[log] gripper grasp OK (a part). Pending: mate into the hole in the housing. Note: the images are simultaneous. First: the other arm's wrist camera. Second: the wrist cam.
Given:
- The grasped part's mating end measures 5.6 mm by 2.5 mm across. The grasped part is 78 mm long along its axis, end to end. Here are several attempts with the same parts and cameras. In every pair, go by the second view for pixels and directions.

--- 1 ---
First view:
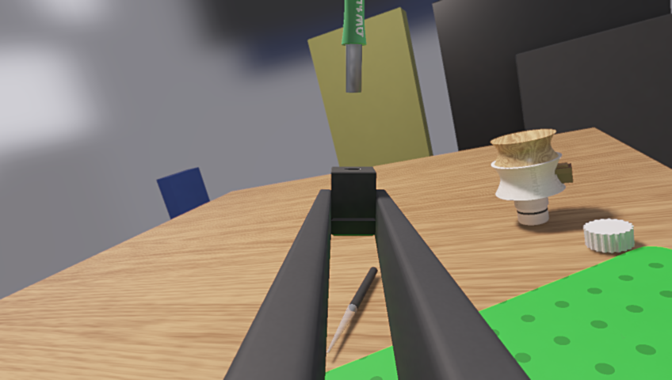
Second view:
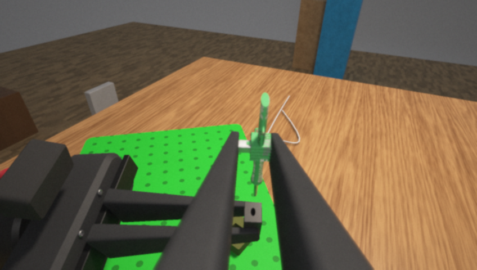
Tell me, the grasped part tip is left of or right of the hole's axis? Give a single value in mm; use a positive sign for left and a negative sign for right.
0.0
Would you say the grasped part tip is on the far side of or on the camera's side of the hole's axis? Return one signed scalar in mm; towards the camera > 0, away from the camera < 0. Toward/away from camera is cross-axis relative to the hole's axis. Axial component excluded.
0.0
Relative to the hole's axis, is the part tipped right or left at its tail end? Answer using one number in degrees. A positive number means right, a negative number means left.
0
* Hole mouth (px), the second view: (253, 211)
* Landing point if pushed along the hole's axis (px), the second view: (253, 211)
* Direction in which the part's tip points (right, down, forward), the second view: [-0.02, 0.67, 0.74]
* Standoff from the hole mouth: 27.0 mm

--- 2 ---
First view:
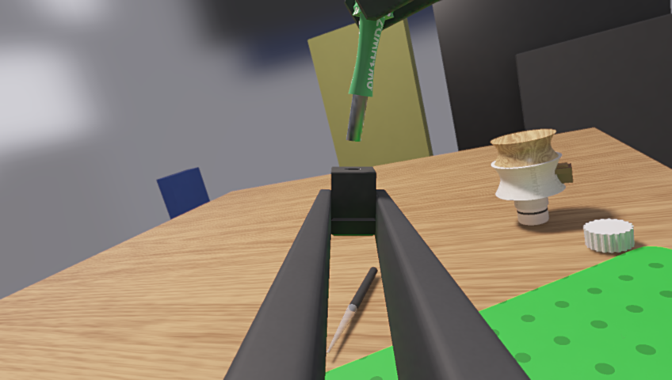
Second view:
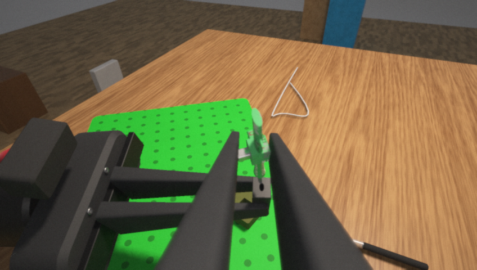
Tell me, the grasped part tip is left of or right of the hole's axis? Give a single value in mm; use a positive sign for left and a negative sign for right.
1.6
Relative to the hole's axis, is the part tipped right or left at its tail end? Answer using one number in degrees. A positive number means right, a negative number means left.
-2
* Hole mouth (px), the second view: (261, 187)
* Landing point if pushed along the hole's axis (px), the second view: (259, 187)
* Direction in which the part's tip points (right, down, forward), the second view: [0.08, 0.48, 0.87]
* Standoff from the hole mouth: 10.4 mm

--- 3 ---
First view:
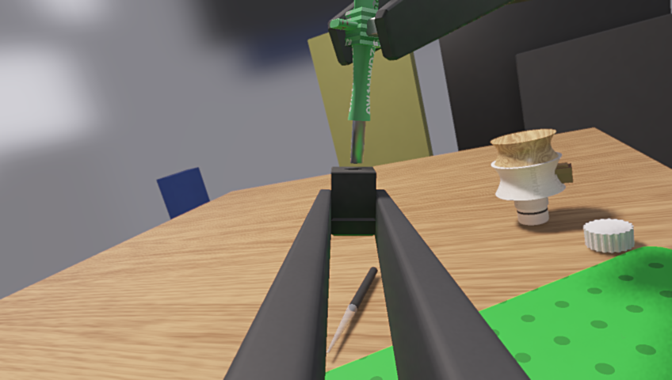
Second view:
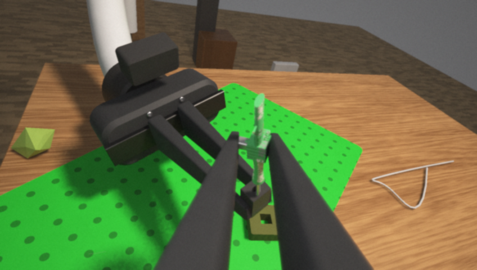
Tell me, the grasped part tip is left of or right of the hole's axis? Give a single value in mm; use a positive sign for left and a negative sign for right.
-1.8
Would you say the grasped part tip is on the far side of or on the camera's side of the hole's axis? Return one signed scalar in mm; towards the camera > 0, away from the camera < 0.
3.6
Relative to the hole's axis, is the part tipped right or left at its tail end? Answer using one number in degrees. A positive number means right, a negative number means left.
-3
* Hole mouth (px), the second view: (255, 188)
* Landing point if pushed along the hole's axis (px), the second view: (257, 193)
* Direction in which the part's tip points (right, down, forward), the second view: [0.04, 0.66, 0.75]
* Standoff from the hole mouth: 1.7 mm

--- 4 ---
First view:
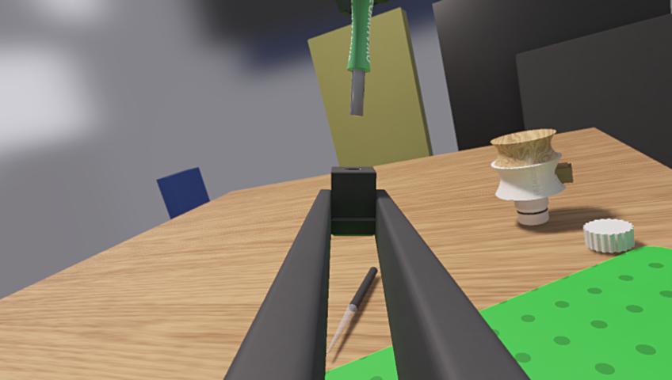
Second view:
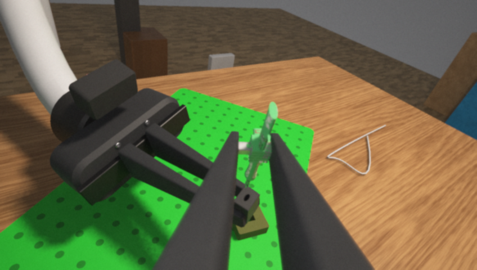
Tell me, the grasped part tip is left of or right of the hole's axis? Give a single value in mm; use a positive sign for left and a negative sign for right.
1.0
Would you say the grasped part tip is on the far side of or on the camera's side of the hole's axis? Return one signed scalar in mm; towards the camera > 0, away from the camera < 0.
0.7
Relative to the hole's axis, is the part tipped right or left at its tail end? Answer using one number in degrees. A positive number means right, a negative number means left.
6
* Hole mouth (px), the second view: (246, 197)
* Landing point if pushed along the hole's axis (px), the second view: (245, 198)
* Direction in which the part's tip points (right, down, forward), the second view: [-0.13, 0.55, 0.83]
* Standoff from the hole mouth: 19.0 mm

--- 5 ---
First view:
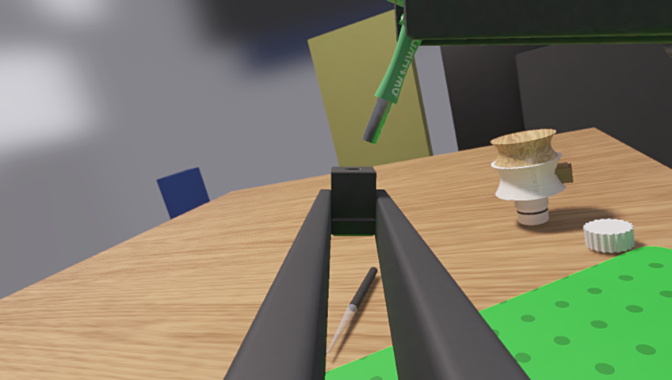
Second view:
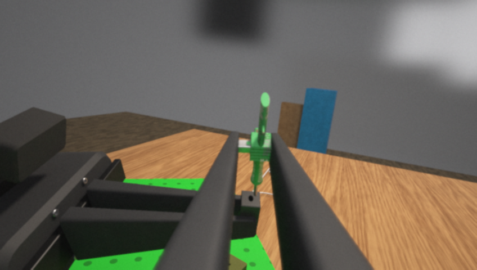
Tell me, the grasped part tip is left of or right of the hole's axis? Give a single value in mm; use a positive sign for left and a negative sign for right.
-2.3
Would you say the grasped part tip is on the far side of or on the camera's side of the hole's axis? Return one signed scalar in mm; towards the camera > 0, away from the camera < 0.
5.5
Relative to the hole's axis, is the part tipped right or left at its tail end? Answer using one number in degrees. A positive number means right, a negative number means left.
-2
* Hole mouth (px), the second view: (250, 198)
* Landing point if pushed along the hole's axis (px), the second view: (253, 204)
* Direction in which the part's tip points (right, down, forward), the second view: [-0.02, 0.67, 0.74]
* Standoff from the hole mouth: 9.8 mm
